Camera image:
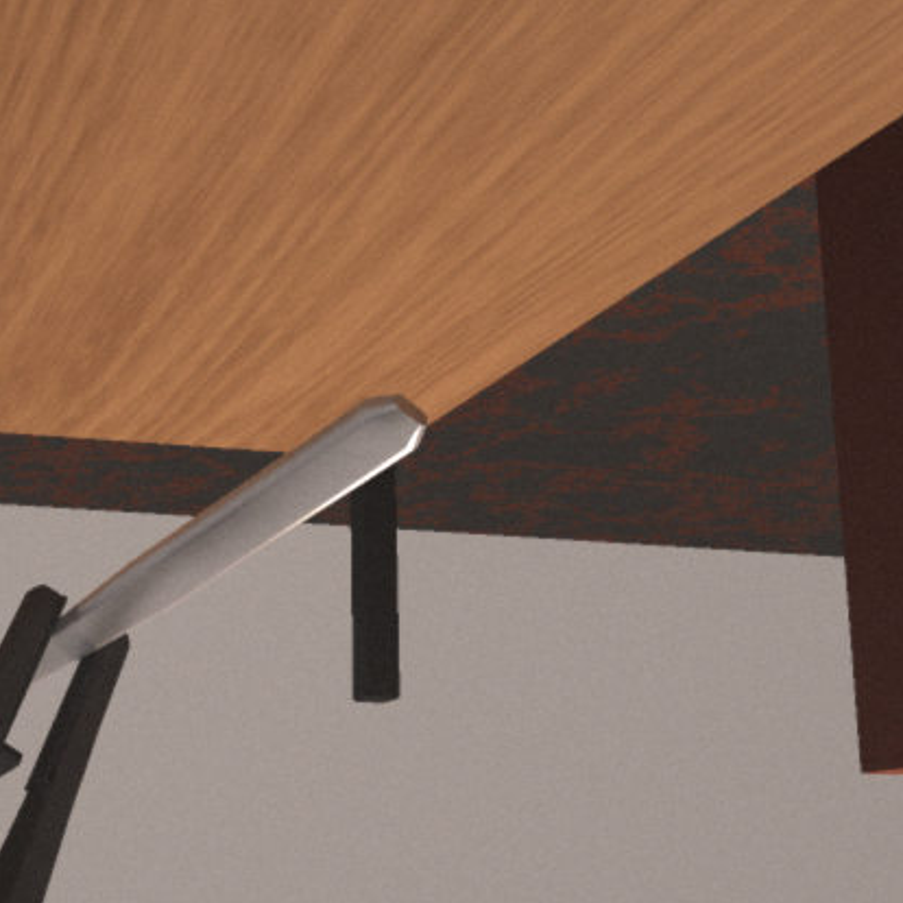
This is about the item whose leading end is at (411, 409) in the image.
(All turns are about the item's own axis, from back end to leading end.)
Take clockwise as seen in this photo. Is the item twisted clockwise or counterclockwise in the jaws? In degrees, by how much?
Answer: 4° clockwise

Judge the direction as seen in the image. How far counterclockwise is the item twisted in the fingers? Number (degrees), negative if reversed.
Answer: -4
